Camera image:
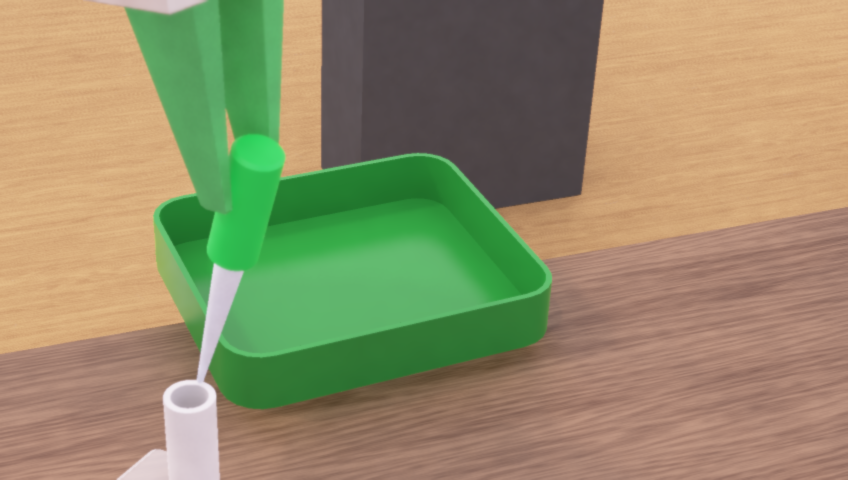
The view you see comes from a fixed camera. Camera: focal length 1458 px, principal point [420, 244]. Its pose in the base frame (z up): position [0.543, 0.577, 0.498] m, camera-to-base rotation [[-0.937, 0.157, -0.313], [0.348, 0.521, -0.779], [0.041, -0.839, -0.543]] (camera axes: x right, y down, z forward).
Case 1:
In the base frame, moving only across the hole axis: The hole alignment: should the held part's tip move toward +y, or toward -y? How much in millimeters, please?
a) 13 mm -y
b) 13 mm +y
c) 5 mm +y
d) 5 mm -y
c
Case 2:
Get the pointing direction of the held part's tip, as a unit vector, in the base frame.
[0.15, -0.23, -0.96]
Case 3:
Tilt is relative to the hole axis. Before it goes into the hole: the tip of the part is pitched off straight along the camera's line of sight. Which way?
Away from the lens
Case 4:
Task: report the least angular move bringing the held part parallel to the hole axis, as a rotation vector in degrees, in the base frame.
[14, 9, 0]
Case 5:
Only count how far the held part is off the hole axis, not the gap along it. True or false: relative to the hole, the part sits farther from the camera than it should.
True
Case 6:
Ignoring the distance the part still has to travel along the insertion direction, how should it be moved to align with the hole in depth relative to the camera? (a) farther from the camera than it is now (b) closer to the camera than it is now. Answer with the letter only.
b
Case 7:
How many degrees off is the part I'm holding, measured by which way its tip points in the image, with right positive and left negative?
-11.3°
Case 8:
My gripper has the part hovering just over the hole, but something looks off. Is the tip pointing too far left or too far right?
Too far left.
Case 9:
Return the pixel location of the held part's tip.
[199, 381]
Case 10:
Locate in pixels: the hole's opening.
[189, 396]
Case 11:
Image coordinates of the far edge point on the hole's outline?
[188, 384]
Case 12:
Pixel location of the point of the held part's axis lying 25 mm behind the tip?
[214, 322]
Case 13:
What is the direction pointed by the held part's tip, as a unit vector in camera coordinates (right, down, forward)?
[-0.26, 0.71, 0.66]
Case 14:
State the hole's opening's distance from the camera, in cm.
41.8 cm
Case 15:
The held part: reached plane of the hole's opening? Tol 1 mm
Yes
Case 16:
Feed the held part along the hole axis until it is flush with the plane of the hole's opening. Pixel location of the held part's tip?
[199, 383]
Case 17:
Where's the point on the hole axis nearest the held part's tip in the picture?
[189, 394]
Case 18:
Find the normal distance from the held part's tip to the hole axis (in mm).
6
